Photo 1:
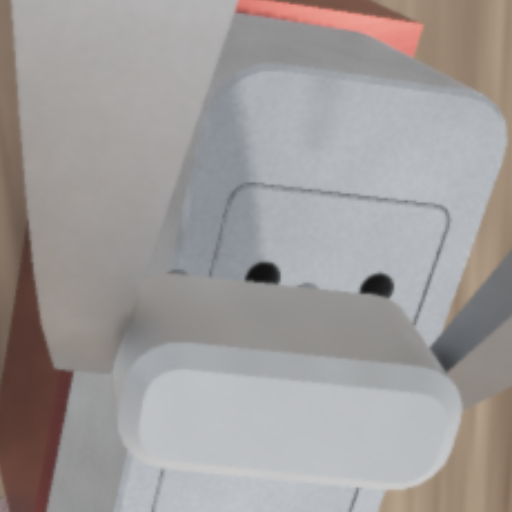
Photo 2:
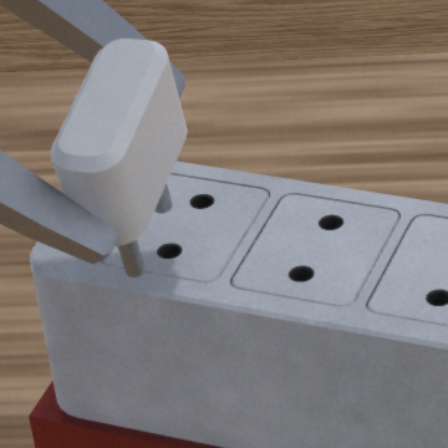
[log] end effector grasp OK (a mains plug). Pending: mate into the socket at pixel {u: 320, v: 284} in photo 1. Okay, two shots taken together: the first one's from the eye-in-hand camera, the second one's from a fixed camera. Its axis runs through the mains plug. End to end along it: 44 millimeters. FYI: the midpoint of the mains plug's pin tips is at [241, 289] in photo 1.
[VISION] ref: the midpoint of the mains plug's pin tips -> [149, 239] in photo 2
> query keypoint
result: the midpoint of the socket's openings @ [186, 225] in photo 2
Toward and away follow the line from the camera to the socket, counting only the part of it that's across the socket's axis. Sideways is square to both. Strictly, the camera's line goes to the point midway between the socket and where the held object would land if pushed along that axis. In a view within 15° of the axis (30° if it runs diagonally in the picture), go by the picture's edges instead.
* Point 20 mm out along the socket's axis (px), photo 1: [371, 339]
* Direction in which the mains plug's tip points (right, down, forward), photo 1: [0.01, -0.47, 0.88]
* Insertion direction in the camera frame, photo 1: [-0.16, -0.50, 0.85]
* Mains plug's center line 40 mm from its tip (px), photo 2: [111, 108]
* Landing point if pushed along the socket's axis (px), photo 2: [154, 267]
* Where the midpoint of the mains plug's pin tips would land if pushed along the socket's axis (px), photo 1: [225, 268]
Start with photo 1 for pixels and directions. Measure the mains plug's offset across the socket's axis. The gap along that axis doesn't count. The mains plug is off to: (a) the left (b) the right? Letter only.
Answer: a
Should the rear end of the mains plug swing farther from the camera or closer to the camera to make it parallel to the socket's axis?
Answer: Farther
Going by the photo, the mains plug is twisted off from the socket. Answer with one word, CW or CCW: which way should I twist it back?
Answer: CW
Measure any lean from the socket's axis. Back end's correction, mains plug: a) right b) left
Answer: a
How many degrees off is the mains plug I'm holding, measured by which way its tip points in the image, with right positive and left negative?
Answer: 6.0°
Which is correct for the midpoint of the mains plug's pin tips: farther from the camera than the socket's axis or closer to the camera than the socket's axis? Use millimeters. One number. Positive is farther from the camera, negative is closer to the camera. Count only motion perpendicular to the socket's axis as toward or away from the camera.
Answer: -12.9
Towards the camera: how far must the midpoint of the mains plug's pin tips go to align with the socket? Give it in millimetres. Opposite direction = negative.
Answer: -12.9
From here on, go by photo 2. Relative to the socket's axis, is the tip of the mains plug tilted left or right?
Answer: Right
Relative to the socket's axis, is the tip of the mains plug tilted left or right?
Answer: Right
